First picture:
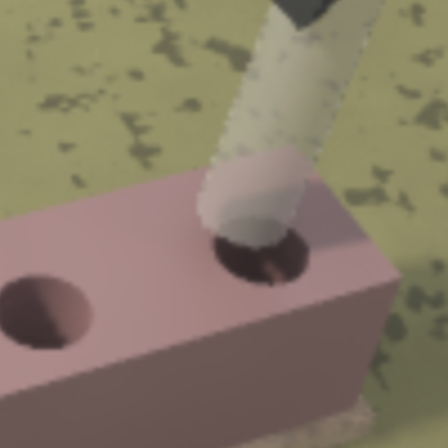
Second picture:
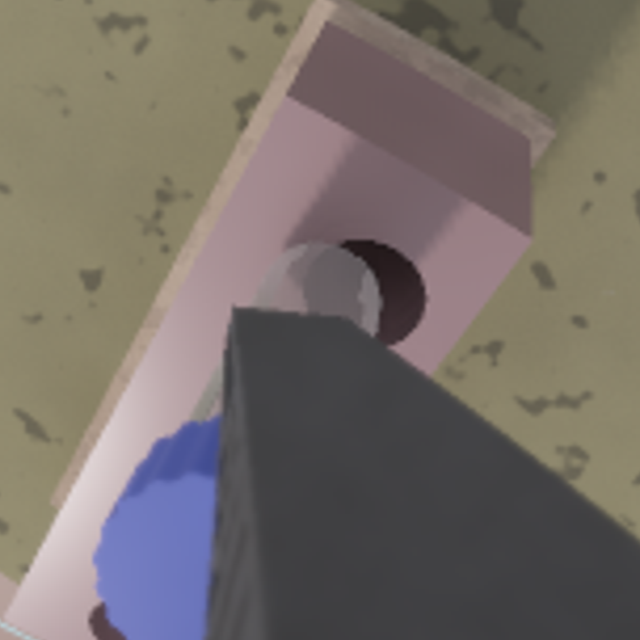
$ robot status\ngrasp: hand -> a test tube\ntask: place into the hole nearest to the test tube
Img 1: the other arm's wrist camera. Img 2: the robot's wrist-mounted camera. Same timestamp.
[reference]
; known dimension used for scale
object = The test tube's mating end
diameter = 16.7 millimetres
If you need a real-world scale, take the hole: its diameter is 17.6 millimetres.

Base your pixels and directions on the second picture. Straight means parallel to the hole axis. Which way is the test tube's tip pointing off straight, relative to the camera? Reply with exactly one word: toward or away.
away

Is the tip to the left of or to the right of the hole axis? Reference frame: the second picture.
Left
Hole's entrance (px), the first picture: (261, 250)
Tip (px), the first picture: (239, 220)
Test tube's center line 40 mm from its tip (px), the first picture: (314, 35)
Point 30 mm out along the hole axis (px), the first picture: (295, 126)
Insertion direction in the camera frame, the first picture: [-0.03, 0.69, 0.72]
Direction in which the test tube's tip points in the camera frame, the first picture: [-0.18, 0.76, 0.63]
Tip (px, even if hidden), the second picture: (320, 298)
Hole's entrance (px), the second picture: (364, 295)
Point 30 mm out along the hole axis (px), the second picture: (331, 419)
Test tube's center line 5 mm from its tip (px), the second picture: (316, 310)
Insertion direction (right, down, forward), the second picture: [0.32, -0.63, 0.71]
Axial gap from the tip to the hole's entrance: 0.0031 m
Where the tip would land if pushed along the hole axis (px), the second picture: (324, 287)
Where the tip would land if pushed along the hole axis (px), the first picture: (236, 233)
